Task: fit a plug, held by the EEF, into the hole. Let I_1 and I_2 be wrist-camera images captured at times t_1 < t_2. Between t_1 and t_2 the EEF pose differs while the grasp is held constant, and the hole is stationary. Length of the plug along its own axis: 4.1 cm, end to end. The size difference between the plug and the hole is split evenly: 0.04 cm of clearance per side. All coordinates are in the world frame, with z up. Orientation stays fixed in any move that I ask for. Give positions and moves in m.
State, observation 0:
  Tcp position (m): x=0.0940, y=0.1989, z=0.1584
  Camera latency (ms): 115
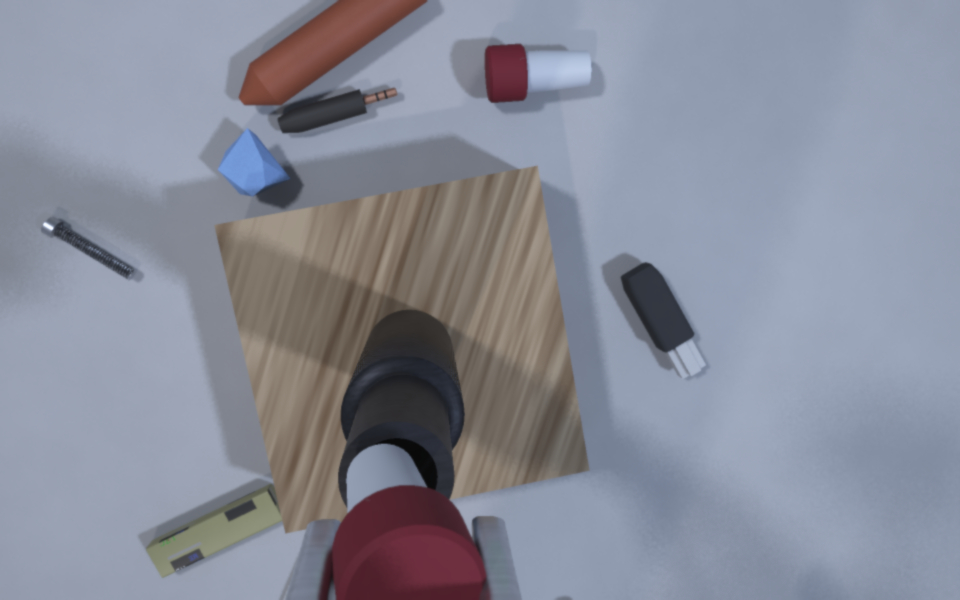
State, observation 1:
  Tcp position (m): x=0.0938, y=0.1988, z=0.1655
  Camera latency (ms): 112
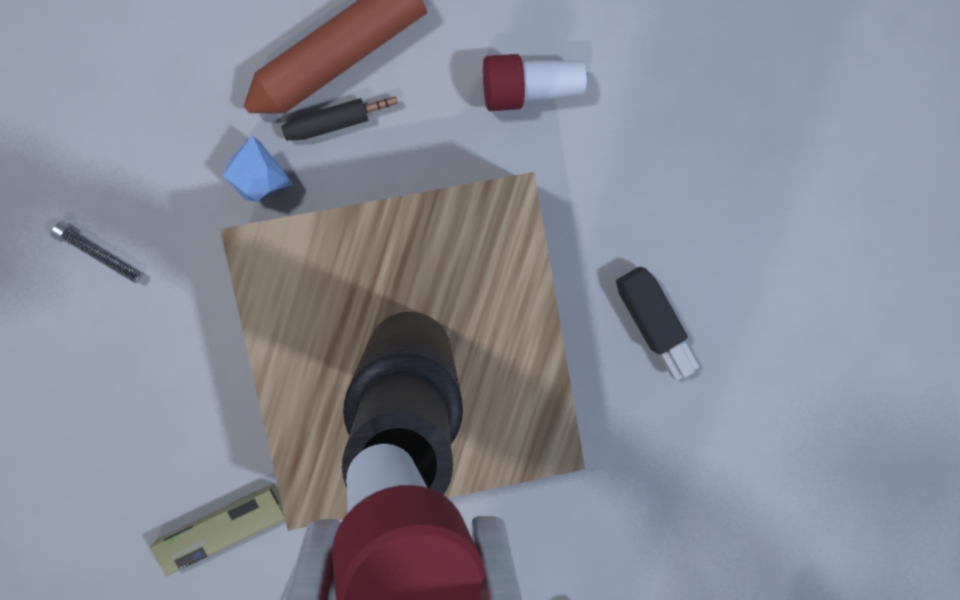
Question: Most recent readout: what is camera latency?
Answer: 112 ms
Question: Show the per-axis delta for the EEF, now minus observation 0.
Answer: x=-0.0002, y=-0.0001, z=0.0071
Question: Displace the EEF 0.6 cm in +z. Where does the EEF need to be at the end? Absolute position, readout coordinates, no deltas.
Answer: x=0.0938, y=0.1988, z=0.1715
